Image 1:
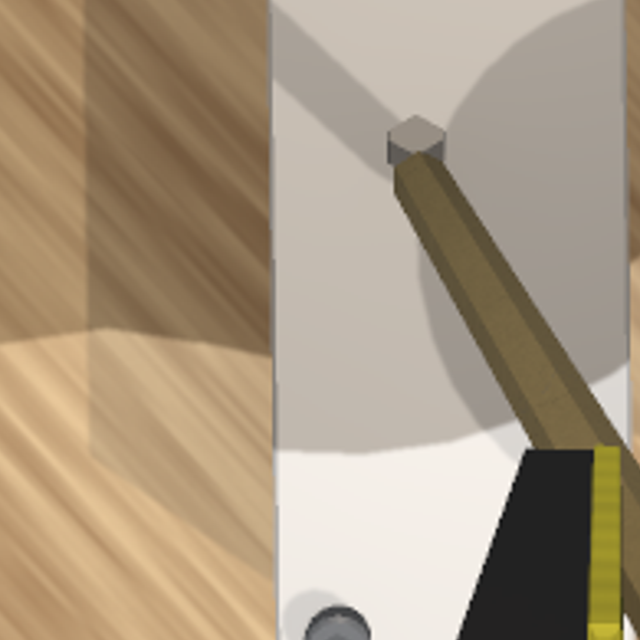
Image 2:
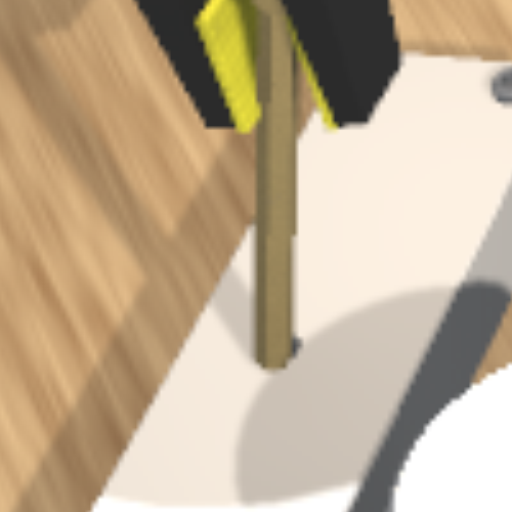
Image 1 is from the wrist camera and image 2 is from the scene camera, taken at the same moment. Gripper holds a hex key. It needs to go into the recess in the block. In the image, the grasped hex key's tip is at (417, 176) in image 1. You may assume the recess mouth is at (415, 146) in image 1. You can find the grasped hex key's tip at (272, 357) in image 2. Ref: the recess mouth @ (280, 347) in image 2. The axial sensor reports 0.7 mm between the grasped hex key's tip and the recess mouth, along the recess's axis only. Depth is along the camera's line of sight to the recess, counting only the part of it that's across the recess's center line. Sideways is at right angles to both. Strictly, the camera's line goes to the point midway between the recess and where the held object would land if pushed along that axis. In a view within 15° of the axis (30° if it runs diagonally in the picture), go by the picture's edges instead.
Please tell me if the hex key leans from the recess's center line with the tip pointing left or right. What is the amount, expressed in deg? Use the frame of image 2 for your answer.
Left, 9 deg

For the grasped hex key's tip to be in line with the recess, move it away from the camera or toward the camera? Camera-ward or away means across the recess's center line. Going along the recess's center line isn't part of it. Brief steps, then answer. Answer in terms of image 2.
Image 2: tip at (272, 357), recess at (280, 347)
Image 1: tip at (417, 176), recess at (415, 146)
Let g be the gap along the axis, d the offset away from image 2's camera, and s the offset to the right in image 2
s ≈ -1.2 mm
In image 2 it looks -0.8 mm out along the axis: 0.73 g + 0.68 d = -0.8
In image 1 it looks 2.5 mm out along the axis: 0.32 g - 0.78 d - 0.54 s = 2.5
Solving: g = 0.8 mm, d = -2.0 mm
Final answer: Away

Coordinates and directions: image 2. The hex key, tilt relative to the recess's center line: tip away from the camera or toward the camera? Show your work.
If it were straight, the hex key would be seen about 47° from end-on
It's seen about 35° from end-on
Its tail end leans 47 - 35 = 12° toward the camera, so its tip points away from the camera
Final answer: Away
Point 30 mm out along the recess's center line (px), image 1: (414, 297)
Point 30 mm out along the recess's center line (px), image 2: (231, 170)
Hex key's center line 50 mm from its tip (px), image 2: (277, 103)
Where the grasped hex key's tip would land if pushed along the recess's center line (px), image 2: (273, 361)
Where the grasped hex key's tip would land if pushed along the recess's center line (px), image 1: (417, 173)

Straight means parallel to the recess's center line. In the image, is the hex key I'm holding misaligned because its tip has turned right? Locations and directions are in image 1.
No

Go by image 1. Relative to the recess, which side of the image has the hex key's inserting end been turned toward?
Left
